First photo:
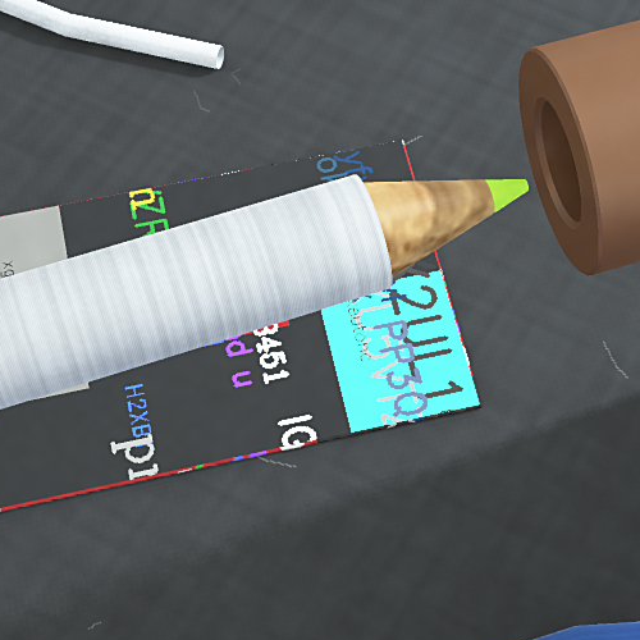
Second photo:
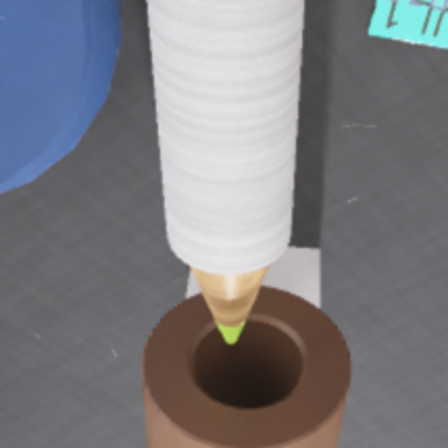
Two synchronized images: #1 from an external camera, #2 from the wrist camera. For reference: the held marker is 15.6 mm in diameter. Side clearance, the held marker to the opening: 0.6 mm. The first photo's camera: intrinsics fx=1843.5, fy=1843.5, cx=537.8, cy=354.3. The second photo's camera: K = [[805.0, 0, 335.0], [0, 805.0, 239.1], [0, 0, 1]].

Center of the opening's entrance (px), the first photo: (557, 163)
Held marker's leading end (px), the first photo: (526, 185)
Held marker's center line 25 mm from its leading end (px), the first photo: (349, 238)
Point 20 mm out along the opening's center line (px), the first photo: (416, 201)
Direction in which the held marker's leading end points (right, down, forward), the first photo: [0.93, -0.30, 0.23]
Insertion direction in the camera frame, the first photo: [0.94, -0.27, 0.21]
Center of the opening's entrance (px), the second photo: (248, 358)
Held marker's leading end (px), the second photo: (231, 339)
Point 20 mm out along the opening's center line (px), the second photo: (255, 266)
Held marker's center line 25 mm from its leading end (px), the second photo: (229, 212)
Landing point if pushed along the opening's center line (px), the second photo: (230, 362)
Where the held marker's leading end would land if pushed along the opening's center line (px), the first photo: (564, 174)

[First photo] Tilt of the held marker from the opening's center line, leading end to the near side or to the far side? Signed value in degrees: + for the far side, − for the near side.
1

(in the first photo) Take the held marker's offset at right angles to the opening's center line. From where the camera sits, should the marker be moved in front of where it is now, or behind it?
behind

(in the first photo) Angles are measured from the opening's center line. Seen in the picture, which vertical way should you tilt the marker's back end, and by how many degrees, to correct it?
Up, 2°

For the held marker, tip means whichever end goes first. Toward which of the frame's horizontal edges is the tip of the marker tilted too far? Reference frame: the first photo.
Toward the top edge
